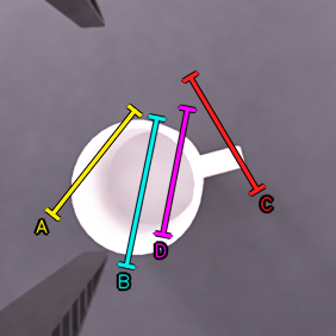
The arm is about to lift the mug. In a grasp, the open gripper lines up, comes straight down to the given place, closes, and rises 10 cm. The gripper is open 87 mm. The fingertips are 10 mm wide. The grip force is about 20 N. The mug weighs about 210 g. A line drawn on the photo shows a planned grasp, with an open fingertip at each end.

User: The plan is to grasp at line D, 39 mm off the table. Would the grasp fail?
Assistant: Yes.
